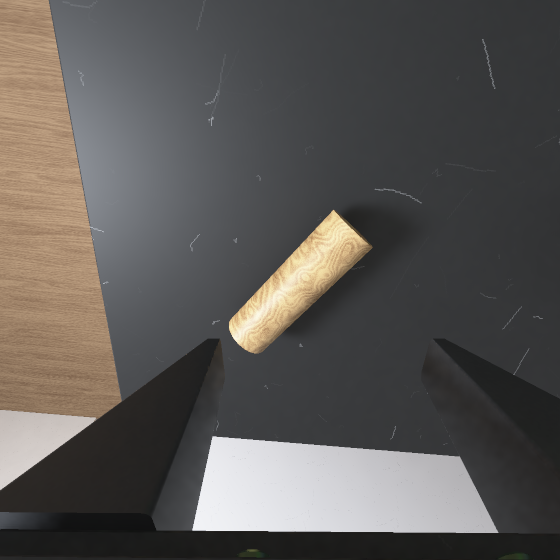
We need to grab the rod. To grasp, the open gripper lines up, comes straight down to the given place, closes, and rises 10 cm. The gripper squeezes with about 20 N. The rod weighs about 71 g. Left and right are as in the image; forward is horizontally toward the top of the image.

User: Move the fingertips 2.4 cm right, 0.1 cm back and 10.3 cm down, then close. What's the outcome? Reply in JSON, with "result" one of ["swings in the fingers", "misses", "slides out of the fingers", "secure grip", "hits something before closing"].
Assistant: {"result": "slides out of the fingers"}

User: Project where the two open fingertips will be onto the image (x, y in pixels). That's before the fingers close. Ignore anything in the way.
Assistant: (290, 252) and (391, 251)

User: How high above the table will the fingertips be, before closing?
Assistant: 3.0 cm
